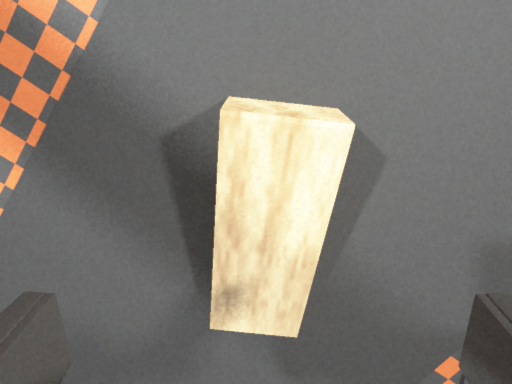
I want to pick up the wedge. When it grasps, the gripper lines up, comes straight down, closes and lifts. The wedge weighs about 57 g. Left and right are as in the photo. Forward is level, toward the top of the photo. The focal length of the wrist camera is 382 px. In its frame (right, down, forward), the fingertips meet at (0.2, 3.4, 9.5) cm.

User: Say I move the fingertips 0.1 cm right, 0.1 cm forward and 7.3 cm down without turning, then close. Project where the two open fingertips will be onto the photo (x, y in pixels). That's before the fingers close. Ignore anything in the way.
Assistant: (150, 206) and (383, 206)

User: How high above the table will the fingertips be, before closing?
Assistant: 1.0 cm

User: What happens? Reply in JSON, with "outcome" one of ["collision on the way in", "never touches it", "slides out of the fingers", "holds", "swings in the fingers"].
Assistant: {"outcome": "holds"}

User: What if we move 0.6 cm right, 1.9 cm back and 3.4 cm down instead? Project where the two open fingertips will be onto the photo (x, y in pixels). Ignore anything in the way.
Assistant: (137, 305) and (422, 305)

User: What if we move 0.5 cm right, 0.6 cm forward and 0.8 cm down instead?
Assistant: (96, 290) and (474, 290)

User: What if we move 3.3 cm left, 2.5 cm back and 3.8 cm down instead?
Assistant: (40, 310) and (309, 311)

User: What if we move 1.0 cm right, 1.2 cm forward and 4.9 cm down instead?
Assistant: (154, 207) and (432, 206)
